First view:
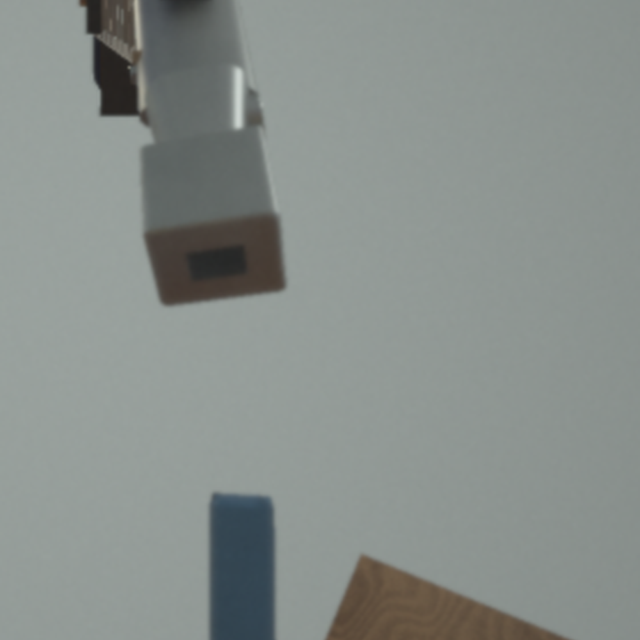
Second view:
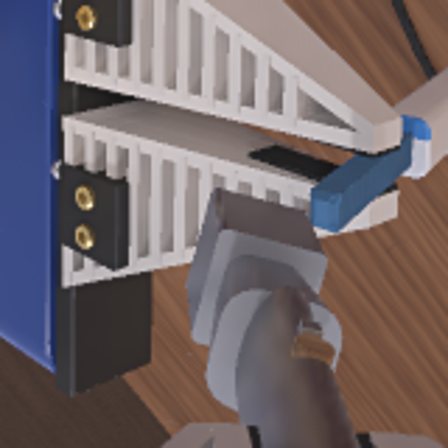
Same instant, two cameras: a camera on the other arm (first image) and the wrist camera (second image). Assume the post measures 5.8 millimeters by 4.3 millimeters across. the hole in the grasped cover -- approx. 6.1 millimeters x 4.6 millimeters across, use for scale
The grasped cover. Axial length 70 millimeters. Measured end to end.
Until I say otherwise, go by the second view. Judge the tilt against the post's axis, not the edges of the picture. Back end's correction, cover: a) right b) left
b
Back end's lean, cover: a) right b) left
a
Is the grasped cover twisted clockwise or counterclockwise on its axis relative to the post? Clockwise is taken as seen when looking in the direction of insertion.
clockwise
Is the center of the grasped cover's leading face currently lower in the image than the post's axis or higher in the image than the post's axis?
higher
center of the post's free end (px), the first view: [241, 494]
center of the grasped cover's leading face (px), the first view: [216, 263]
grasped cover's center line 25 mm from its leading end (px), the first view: [199, 119]
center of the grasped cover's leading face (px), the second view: [246, 249]
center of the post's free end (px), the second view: [321, 212]
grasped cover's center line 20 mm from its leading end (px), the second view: [265, 322]
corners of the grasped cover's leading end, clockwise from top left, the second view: [212, 185], [309, 210], [280, 313], [184, 287]
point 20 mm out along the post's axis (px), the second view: [264, 260]
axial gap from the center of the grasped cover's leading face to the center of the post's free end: 24 mm
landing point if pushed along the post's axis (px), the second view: [316, 194]
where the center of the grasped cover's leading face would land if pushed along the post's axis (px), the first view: [216, 493]
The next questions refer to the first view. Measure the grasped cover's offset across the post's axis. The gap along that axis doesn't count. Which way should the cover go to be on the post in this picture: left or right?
right
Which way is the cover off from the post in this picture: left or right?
left
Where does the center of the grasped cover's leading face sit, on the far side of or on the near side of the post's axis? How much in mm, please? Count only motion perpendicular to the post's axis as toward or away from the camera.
near side, 1 mm
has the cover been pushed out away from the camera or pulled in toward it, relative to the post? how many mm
pulled in toward the camera, 1 mm
